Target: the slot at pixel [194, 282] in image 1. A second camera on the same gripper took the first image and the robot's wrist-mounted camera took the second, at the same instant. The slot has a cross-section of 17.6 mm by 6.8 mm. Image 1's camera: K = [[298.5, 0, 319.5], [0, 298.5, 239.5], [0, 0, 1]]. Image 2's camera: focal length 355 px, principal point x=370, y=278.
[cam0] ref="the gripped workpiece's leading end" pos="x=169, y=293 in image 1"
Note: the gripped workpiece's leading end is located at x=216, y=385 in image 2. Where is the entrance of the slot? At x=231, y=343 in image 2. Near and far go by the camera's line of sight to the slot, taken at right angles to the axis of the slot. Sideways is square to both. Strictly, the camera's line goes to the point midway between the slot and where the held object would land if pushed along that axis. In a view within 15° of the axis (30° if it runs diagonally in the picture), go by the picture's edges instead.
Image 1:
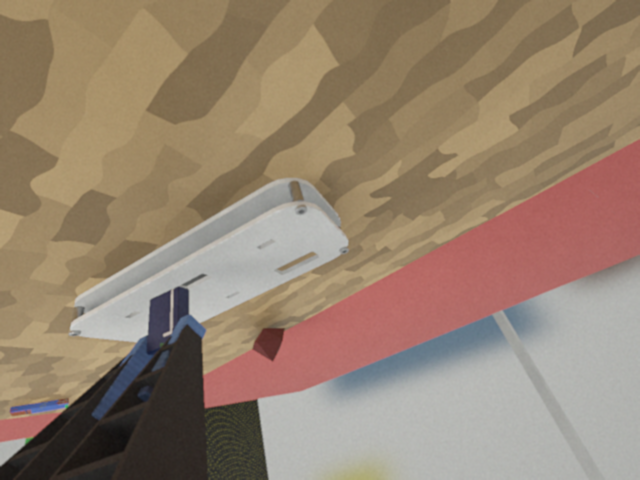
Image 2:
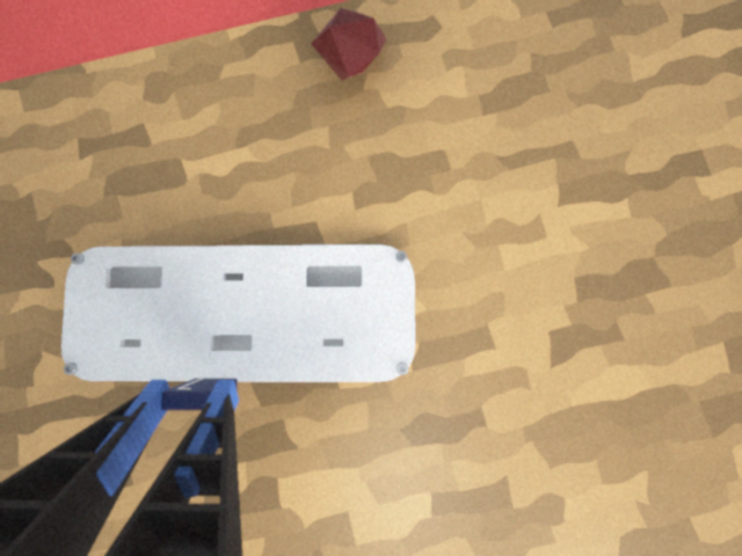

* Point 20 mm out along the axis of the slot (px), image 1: x=196, y=321
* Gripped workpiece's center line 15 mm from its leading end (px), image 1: x=168, y=327
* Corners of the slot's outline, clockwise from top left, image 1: x=175, y=287, x=202, y=273, x=213, y=277, x=186, y=290
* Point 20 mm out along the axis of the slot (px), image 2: x=209, y=348
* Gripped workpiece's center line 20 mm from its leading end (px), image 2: x=191, y=398
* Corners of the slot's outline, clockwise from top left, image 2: x=211, y=335, x=252, y=334, x=251, y=351, x=210, y=351
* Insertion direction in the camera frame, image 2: [0.02, 0.08, 1.00]
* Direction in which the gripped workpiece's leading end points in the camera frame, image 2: [-0.03, 0.09, 1.00]
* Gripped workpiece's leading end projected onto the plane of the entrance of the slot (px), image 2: x=227, y=380
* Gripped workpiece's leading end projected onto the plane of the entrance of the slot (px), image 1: x=169, y=272

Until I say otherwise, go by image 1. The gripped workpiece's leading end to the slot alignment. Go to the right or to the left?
Right

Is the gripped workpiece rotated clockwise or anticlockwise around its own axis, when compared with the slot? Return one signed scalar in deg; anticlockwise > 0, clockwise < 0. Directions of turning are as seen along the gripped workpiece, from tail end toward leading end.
-0.5

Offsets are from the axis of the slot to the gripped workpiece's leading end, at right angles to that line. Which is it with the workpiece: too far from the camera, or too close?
Too close to the camera, 11.5 mm.

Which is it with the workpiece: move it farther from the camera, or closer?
Move it farther from the camera, 11.5 mm.
